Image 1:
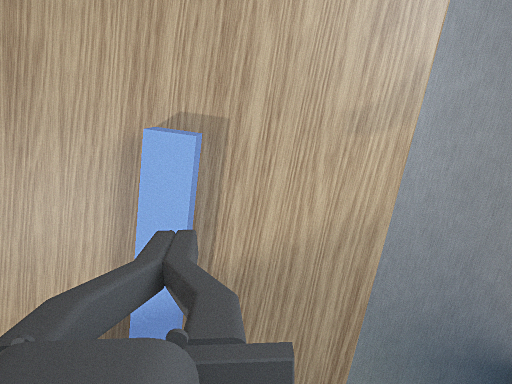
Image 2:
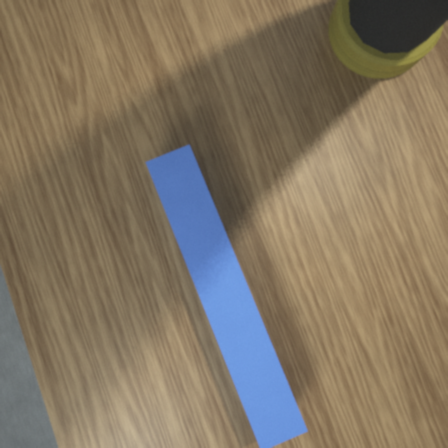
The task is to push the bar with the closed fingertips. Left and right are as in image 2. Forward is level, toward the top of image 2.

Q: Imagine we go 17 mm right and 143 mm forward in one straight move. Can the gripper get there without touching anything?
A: Yes
